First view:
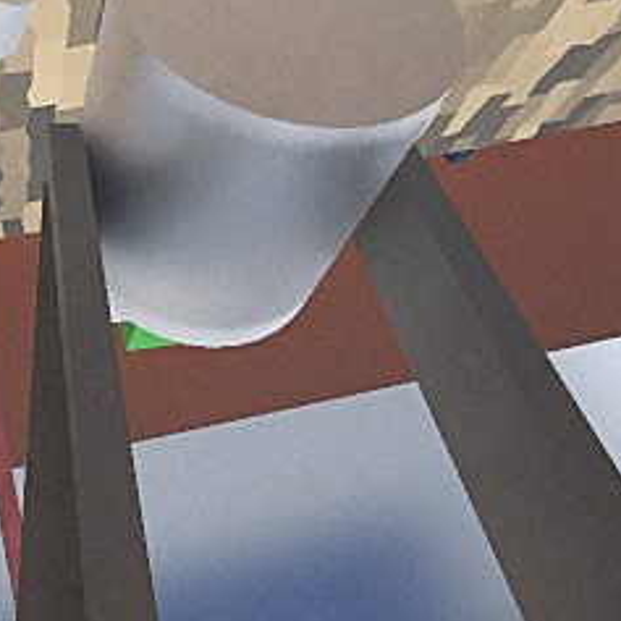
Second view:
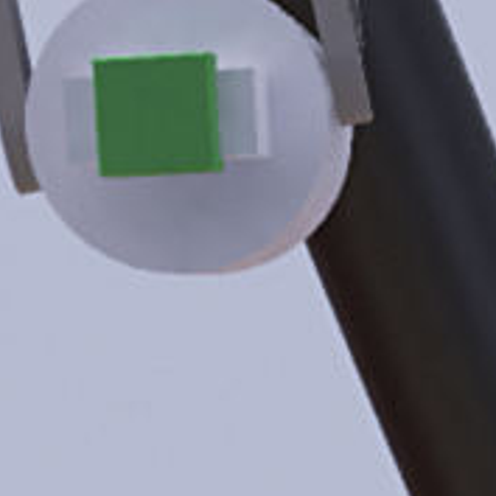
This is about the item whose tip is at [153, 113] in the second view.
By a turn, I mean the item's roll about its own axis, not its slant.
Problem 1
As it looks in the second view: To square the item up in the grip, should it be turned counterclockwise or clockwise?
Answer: counterclockwise
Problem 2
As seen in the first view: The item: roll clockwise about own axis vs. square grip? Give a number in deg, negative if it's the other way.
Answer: -9
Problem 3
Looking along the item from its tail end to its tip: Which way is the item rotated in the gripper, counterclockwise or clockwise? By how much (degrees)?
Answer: counterclockwise, 9 deg
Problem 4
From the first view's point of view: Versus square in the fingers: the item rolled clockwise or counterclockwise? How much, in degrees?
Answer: counterclockwise, 9 deg
